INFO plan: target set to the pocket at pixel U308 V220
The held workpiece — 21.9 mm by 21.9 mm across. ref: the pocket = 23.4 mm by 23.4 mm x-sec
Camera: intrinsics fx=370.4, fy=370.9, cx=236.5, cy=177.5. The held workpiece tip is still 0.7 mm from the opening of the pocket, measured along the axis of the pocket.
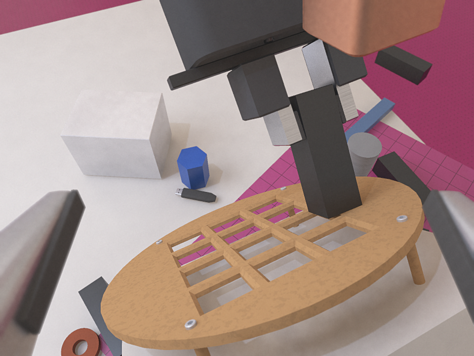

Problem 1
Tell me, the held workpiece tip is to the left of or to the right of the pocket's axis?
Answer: Right
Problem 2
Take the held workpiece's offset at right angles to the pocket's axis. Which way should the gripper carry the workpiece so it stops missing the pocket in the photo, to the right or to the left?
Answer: It should carry it to the left.
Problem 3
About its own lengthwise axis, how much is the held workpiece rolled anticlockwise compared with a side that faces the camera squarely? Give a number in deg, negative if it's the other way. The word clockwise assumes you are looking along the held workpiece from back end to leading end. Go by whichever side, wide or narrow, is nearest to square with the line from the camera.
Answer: +28
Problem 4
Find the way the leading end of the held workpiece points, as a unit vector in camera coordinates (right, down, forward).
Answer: [0.29, 0.94, 0.17]
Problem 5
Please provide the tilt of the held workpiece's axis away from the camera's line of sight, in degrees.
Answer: 72 deg
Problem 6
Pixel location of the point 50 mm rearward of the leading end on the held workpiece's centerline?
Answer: [312, 123]
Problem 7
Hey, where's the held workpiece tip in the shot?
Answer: [334, 208]
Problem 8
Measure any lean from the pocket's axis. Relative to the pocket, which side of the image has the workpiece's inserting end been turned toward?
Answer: Left
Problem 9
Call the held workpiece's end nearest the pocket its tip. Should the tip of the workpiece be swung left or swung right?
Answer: It should be swung right.
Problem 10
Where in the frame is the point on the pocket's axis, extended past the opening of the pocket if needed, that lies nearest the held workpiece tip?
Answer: [307, 219]
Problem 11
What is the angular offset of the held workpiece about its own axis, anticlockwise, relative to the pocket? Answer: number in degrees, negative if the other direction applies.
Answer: 0
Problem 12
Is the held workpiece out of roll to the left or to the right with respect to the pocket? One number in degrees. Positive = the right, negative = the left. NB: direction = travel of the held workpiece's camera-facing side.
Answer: 0
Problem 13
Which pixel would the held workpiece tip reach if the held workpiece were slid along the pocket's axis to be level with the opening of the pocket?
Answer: [334, 209]
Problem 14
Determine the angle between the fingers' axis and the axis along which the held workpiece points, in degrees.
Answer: 4 deg
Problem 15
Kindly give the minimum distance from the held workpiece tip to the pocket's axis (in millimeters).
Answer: 16.6 mm
